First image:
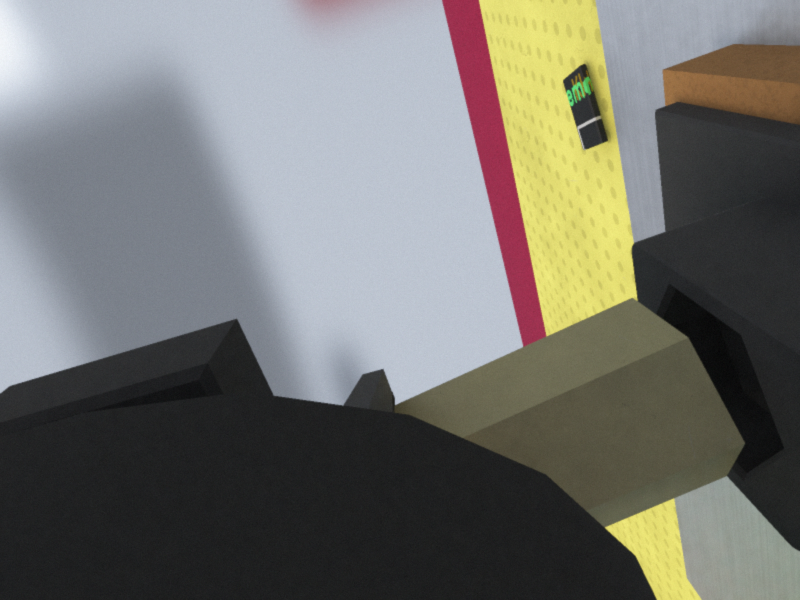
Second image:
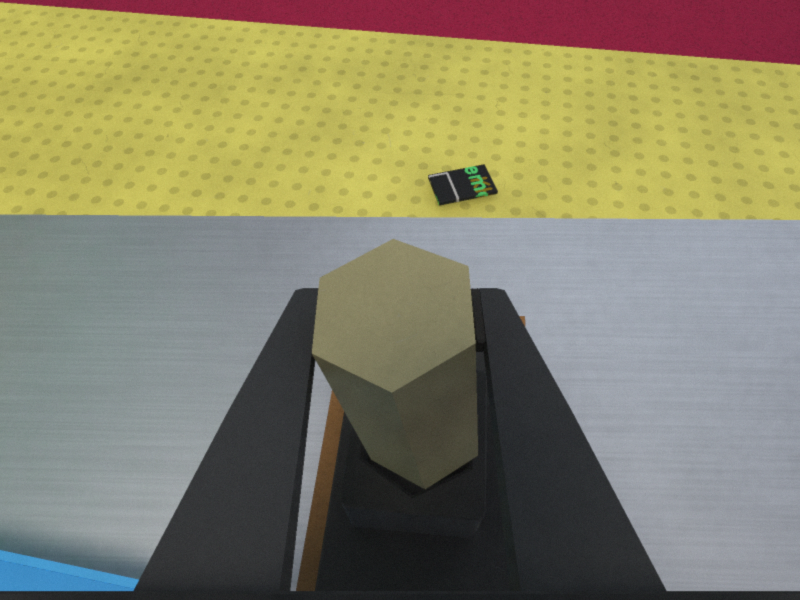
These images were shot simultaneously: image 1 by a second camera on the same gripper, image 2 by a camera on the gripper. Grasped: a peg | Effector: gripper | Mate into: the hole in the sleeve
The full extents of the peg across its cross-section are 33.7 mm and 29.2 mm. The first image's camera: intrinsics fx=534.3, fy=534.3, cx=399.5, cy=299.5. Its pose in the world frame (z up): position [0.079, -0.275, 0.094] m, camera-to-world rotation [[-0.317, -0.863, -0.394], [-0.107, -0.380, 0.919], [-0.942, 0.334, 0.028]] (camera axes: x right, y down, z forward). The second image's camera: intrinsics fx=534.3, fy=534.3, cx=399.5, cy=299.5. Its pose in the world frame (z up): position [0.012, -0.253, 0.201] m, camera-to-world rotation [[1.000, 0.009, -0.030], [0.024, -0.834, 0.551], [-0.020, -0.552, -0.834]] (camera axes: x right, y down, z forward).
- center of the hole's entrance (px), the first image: (706, 381)
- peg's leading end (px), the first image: (678, 384)
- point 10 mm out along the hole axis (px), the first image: (651, 400)
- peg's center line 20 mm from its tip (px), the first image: (571, 431)
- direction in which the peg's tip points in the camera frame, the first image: [0.90, -0.42, -0.07]
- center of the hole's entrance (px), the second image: (417, 433)
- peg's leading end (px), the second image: (423, 427)
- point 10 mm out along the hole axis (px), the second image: (418, 420)
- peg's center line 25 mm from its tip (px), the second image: (414, 391)
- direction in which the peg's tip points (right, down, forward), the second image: [0.13, 0.55, 0.82]
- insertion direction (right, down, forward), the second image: [0.02, 0.55, 0.83]
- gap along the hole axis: 5.0 mm
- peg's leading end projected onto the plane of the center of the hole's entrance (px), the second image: (423, 433)
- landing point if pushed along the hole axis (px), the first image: (705, 374)
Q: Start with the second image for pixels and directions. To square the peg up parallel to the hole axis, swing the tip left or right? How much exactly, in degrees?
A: 6.2° left
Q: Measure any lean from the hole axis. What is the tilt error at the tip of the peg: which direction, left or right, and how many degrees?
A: Right, 6.2°
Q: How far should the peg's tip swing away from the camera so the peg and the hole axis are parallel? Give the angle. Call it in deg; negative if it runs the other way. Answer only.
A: 0.0
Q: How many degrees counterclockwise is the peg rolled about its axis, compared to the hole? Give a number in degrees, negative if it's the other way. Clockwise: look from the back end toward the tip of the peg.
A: 5.6
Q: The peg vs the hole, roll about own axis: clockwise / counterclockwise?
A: counterclockwise
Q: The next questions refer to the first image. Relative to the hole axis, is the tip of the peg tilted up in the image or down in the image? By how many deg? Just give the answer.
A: 4.5° up
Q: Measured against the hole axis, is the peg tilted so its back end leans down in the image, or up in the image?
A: down
